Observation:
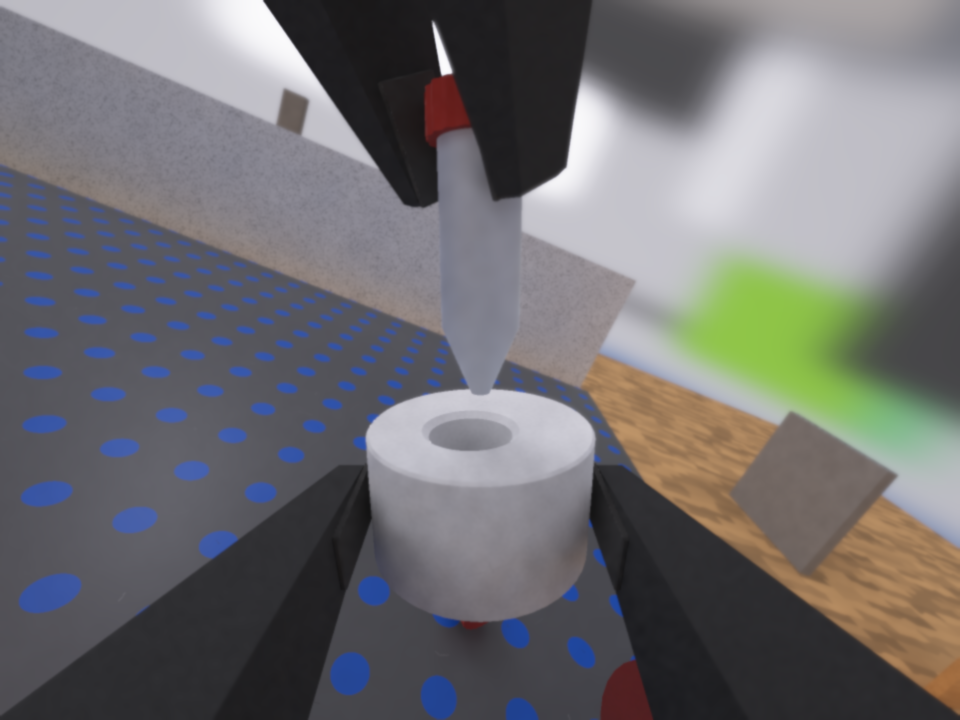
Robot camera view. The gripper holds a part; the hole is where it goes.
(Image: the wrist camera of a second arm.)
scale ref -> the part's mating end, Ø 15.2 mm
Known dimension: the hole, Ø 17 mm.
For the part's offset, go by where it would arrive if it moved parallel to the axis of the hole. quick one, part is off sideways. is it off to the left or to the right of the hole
to the right

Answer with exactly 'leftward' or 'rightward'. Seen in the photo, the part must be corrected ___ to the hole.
leftward

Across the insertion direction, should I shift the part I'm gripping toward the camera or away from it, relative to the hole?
I should shift it toward the camera.

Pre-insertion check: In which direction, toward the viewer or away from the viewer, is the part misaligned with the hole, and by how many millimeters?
Away from the viewer, 2.4 mm
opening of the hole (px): (470, 428)
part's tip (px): (480, 392)
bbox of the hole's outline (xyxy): [428, 412, 512, 447]
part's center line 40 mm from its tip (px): (480, 180)
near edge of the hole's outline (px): (470, 447)
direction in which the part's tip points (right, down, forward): [0.00, 0.97, 0.25]
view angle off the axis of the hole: 66°
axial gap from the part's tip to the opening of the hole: 6.9 mm
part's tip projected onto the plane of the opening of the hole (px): (480, 423)
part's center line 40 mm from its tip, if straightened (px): (480, 180)
